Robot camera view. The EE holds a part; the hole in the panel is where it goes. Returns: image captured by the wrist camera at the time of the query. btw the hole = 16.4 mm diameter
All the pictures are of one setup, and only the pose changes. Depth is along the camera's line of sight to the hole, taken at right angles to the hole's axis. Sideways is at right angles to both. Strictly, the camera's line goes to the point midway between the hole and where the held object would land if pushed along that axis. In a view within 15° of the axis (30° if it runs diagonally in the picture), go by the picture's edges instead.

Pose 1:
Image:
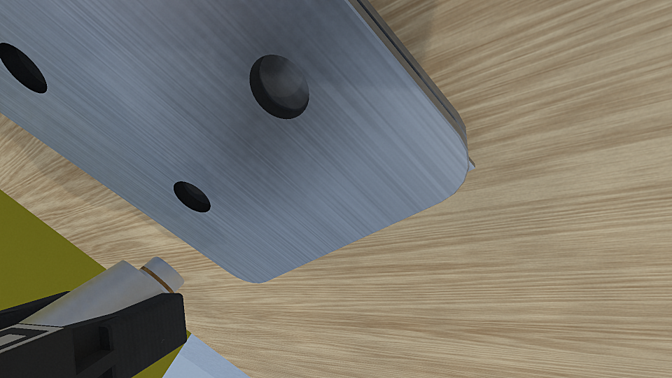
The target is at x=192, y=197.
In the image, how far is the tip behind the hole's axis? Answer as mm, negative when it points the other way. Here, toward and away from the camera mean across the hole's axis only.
7
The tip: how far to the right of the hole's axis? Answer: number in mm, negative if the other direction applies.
12
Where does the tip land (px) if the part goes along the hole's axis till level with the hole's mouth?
x=210, y=222
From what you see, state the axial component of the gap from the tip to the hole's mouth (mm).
24 mm

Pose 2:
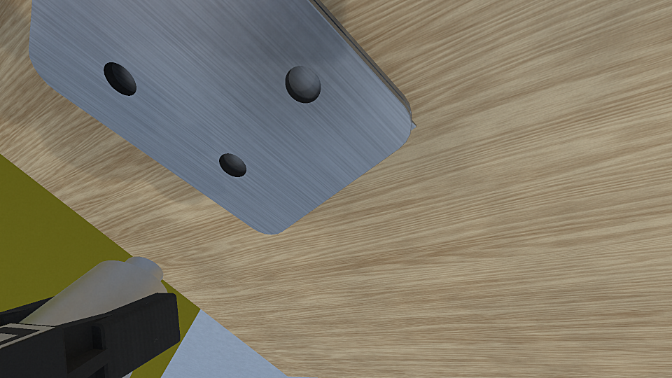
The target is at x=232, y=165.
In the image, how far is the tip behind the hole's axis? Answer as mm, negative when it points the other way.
1
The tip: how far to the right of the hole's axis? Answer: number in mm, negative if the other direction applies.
-1
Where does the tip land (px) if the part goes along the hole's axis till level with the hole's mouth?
x=231, y=165
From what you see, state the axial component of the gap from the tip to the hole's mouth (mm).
71 mm

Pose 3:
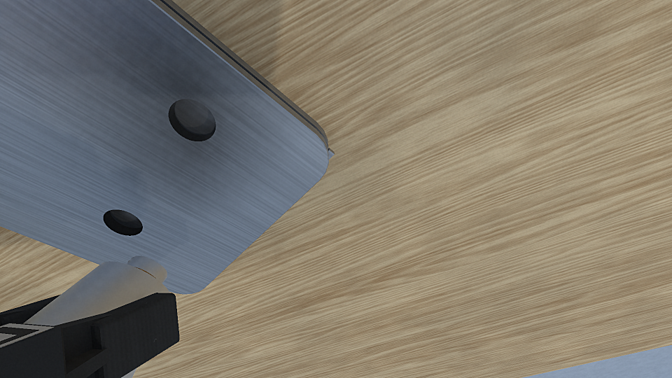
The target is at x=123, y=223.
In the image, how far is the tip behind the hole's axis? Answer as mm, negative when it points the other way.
-19
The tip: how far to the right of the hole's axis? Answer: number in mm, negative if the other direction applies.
18
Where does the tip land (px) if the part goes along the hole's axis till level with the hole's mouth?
x=179, y=218
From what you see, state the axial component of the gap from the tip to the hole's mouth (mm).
28 mm

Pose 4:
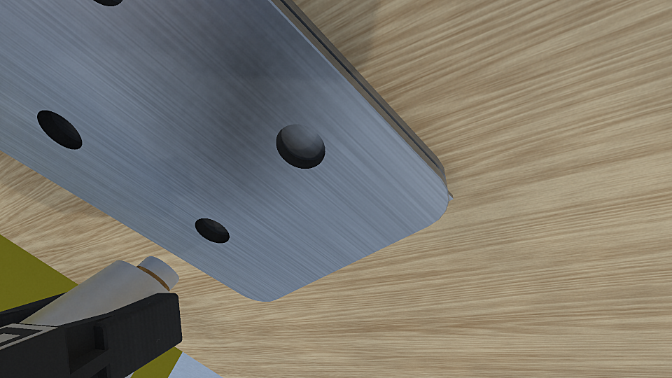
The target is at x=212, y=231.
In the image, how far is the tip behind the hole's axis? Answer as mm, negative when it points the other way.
-3
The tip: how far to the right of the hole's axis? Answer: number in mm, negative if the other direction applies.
-7
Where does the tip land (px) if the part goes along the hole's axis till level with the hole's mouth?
x=201, y=220
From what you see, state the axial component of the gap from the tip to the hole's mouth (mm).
25 mm

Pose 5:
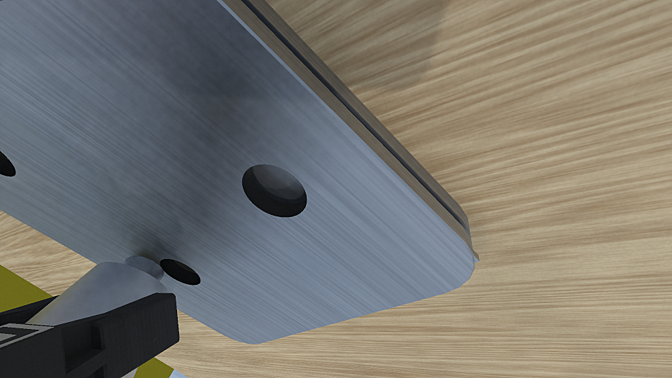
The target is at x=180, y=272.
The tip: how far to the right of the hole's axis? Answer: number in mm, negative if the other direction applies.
-11
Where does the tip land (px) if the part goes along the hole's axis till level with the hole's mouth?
x=148, y=264
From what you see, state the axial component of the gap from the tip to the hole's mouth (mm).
1 mm

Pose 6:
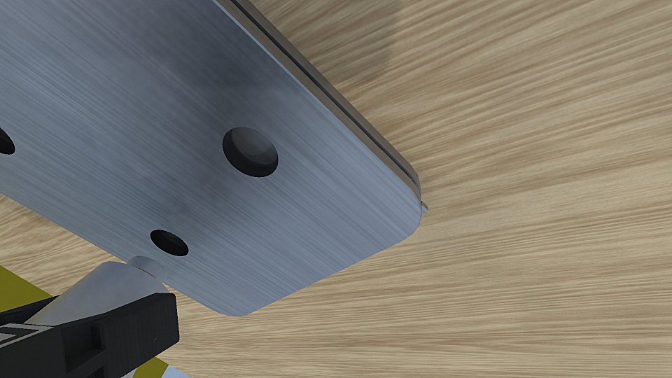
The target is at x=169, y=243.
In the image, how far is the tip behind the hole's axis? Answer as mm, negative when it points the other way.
0
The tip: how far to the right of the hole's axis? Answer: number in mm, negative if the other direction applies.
0
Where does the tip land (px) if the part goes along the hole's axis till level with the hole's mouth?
x=169, y=243
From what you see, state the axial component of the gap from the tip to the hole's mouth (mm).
12 mm

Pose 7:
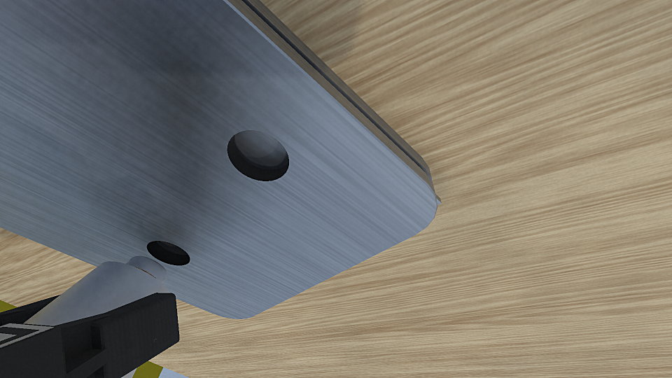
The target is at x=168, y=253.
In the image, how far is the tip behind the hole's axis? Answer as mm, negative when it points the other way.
4
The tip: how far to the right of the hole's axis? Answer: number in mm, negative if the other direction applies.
-3
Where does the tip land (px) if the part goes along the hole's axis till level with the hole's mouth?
x=158, y=255
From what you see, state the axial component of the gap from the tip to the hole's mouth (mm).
6 mm

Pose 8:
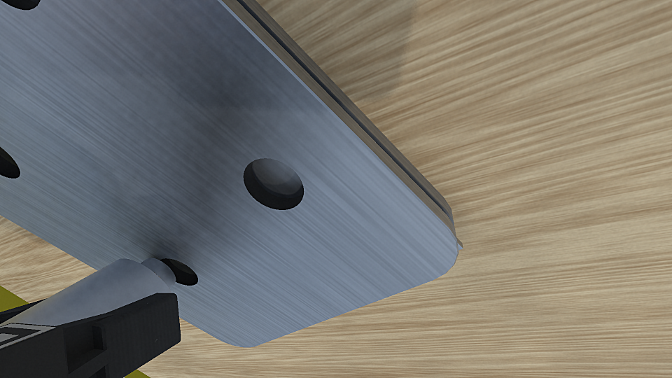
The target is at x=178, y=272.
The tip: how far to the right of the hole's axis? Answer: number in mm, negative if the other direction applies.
-5
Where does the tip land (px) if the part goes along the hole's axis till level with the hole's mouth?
x=163, y=268
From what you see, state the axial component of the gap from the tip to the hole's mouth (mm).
2 mm
